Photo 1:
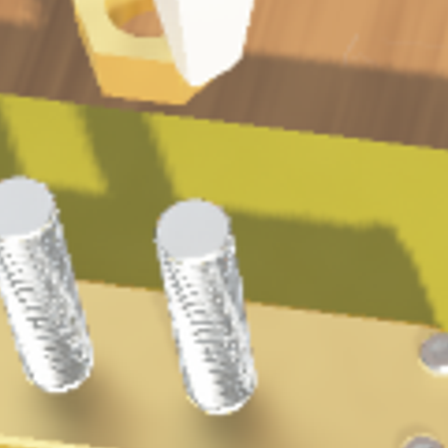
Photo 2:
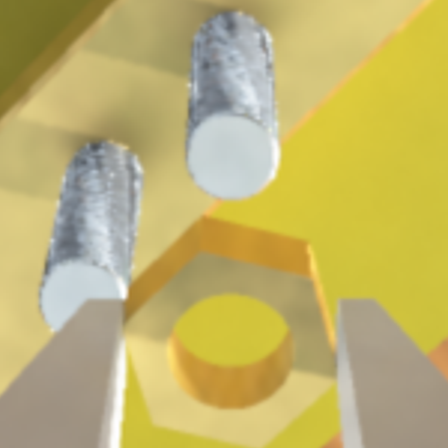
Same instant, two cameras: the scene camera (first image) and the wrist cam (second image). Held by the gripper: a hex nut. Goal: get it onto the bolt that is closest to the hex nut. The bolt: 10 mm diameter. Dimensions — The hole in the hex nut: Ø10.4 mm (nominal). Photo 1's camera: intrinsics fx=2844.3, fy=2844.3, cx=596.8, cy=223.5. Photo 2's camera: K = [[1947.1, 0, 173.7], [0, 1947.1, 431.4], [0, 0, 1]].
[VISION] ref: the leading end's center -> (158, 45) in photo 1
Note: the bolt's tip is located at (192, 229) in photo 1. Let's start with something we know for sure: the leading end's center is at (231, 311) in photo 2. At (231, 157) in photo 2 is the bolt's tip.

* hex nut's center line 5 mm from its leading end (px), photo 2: (231, 335)
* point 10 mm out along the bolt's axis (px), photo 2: (231, 191)

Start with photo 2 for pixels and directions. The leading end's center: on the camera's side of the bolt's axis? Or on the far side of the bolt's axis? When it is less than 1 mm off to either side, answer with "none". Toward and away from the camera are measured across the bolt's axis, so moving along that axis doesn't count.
none

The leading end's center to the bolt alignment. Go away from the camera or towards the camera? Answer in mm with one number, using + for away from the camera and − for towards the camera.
-0.1

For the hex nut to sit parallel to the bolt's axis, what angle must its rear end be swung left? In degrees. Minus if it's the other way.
0
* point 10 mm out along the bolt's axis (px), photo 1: (185, 186)
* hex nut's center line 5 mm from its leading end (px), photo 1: (154, 19)
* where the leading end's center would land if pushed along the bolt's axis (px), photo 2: (231, 158)

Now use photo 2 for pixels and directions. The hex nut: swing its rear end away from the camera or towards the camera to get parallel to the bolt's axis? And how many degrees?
0°

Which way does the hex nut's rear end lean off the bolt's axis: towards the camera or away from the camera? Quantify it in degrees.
0°
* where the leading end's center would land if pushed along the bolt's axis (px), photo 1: (192, 230)

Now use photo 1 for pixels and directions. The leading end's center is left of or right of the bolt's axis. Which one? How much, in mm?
0.1 mm left
